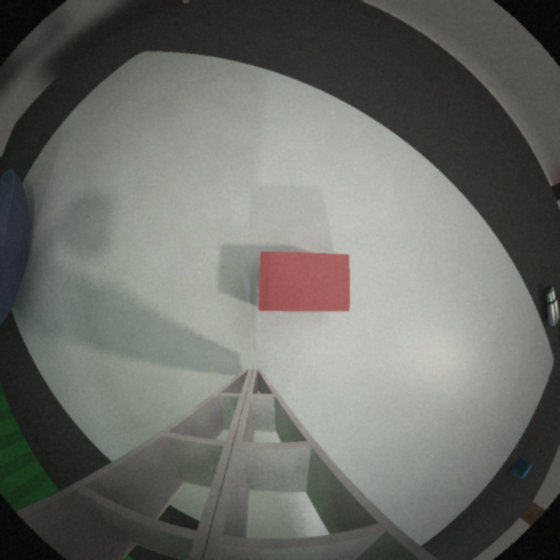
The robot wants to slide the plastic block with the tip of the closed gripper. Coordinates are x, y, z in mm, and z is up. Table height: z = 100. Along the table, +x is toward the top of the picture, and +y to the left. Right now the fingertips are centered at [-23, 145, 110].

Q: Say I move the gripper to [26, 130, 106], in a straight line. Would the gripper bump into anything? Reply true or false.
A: true

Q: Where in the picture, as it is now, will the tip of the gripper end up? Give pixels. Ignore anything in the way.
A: [289, 267]
